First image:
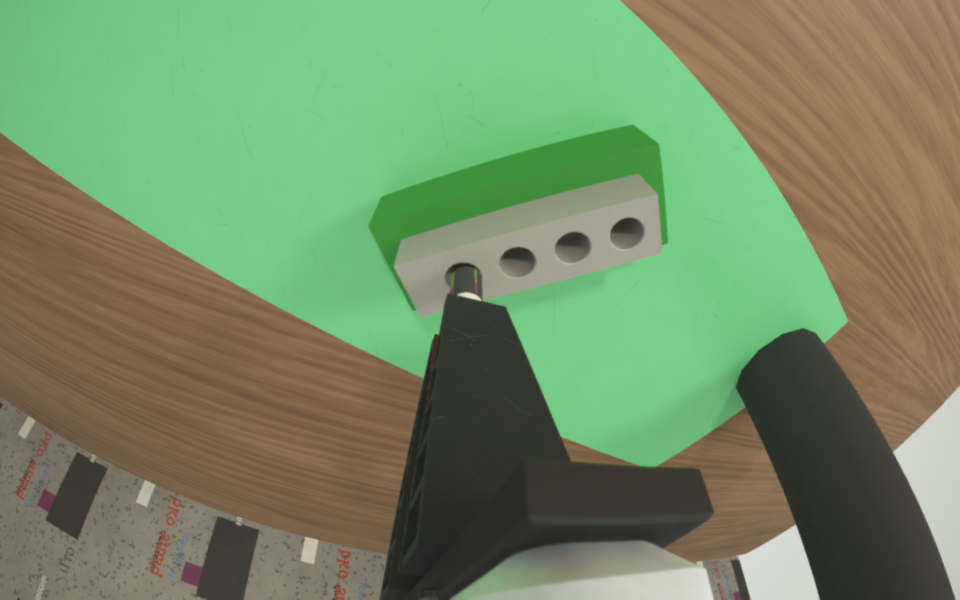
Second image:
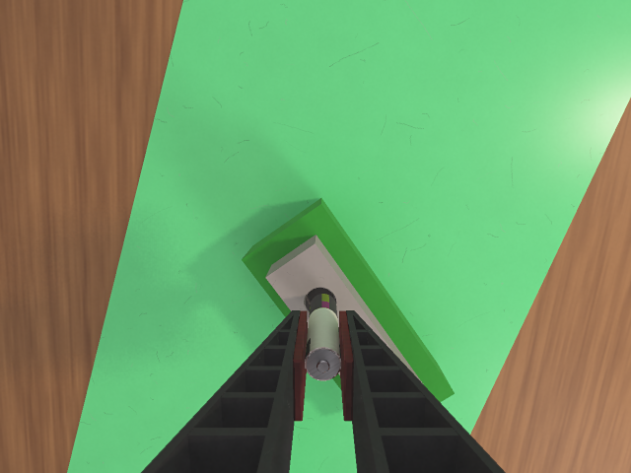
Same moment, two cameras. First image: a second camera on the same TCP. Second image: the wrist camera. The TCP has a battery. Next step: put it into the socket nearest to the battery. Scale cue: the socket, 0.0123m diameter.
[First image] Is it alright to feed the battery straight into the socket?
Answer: Not yet. Move the battery 1.1 mm left and 1.0 mm to the far side. Then guide it straight in.
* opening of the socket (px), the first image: [463, 278]
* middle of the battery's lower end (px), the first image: [466, 278]
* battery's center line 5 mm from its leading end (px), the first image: [466, 287]
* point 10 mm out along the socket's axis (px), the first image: [462, 295]
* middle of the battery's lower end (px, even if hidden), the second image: [323, 305]
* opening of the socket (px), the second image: [320, 302]
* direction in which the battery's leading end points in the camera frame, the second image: [0.00, -0.19, 0.98]
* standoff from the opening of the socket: 1.6 mm
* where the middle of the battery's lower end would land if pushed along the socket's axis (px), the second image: [323, 304]
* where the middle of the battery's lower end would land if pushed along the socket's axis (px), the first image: [466, 275]
